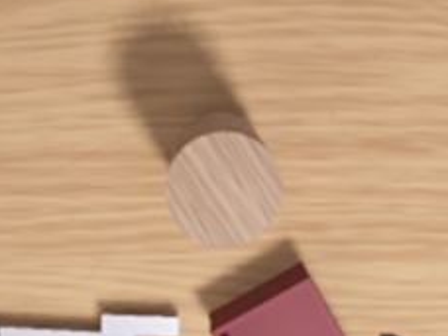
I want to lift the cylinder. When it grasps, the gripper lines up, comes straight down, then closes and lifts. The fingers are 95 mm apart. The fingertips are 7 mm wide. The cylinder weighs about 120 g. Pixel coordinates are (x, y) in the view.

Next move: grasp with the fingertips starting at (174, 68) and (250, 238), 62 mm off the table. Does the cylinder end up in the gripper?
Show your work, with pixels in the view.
Way in: clear.
The fingers overlap it by 21 mm from their tips.
Width at the pads: 55 mm
Once gripped, the pads press on it head-on.
Weight: about 120 g
Center of mass: (221, 173), 2 mm horizontally from the middle of where it's gripped
The pads can hold that.
Answer: Yes
